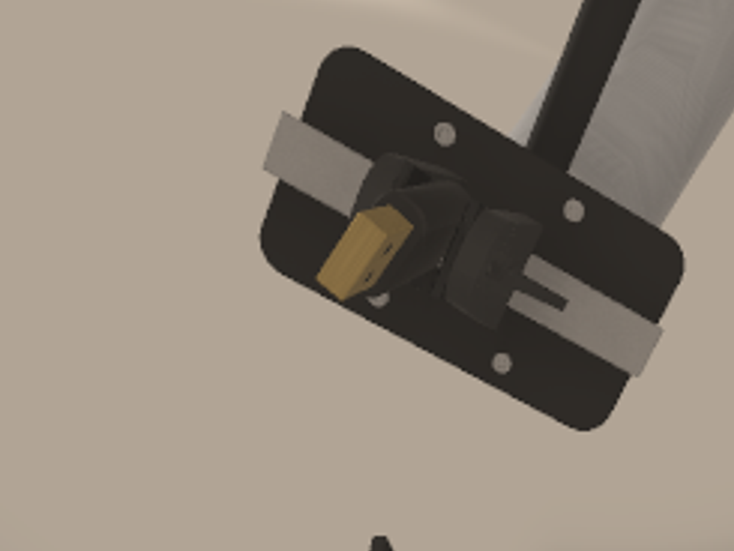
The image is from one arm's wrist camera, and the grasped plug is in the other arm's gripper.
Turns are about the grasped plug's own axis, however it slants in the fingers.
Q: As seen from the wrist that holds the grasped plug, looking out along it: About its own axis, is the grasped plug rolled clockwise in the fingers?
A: No

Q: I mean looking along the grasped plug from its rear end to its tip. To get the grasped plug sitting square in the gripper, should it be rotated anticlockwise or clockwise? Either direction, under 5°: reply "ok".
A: Clockwise

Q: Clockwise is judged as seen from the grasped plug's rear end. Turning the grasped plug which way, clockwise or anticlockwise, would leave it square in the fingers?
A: Clockwise

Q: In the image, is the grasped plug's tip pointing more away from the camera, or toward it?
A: Toward
